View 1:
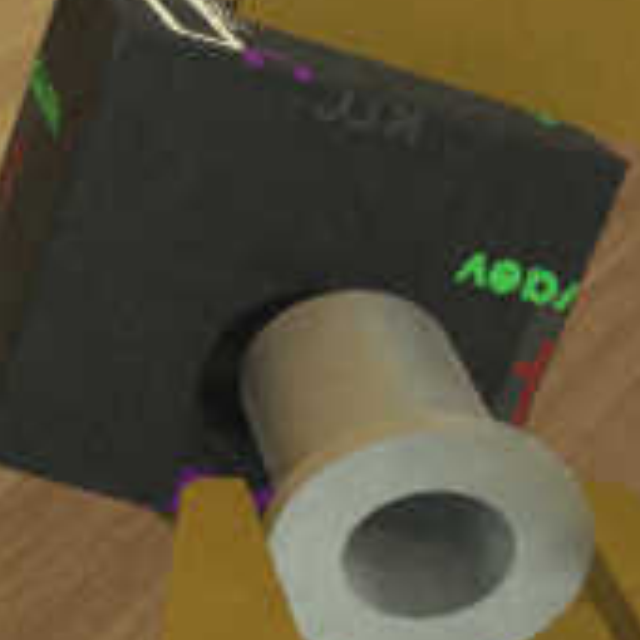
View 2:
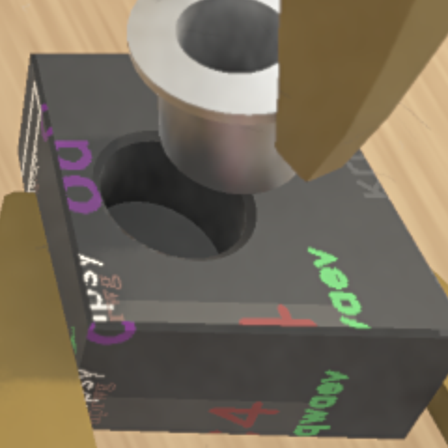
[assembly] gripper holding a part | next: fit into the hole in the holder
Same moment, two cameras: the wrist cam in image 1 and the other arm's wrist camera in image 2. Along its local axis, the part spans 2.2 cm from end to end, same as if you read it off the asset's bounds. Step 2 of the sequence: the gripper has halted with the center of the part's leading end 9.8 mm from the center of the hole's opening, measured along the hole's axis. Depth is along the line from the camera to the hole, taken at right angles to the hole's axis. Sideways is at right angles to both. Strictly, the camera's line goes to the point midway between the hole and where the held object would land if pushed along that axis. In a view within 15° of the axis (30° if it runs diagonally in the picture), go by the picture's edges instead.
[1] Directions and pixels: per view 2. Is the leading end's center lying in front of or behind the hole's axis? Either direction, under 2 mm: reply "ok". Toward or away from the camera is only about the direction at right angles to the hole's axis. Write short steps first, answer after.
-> View 2: leading end at (230, 135), hole at (172, 191)
View 1: leading end at (345, 374), hole at (309, 397)
Let g be the gap along the axis, d the offset away from view 2's camera, and s the offset to the right in view 2
s ≈ 5.1 mm
In view 2 it looks 10.3 mm out along the axis: 0.66 g + 0.75 d - 0.02 s = 10.3
In view 1 it looks -0.2 mm out along the axis: 0.52 g - 0.83 d - 0.18 s = -0.2
Solving: g = 9.8 mm, d = 5.3 mm
Answer: Behind

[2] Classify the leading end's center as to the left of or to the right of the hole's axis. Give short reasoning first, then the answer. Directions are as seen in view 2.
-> Leading end at (230, 135), hole at (172, 191)
Gap along the axis ≈ 9.8 mm
Pushed straight in, it lands at (216, 179)
Its miss has a component of 38.3 px to the right
Scale that way ≈ 7.51 px/mm
Offset = 38.3 / 7.51 = 5.1 mm
Answer: Right

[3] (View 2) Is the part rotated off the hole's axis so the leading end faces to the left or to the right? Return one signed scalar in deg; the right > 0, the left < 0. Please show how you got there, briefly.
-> Leading end at (230, 135)
20 mm back along its center line: (231, 41)
If it were straight, that would be at (264, 31)
The difference has a component of 28.3 px to the left
At about 8.57 px/mm, that's 28.3 / 8.57 = 3.3 mm
Its back end leans asin(3.3 / 20) = 9° that way, so its leading end points to the right
Answer: 9

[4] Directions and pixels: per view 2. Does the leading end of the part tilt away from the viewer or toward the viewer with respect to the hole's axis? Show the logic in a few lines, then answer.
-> Leading end at (230, 135)
20 mm back along its center line: (231, 41)
If it were straight, that would be at (264, 31)
The difference has a component of 15.8 px toward the viewer
At about 4.77 px/mm, that's 15.8 / 4.77 = 3.3 mm
Its back end leans asin(3.3 / 20) = 9° that way, so its leading end points away from the viewer
Answer: Away

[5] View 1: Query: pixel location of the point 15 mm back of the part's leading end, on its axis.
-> (400, 495)

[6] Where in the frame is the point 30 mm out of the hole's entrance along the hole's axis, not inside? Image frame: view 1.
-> (423, 575)

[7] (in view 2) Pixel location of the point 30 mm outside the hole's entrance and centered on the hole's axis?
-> (215, 41)

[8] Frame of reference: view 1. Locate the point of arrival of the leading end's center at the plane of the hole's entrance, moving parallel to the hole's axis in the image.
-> (312, 327)
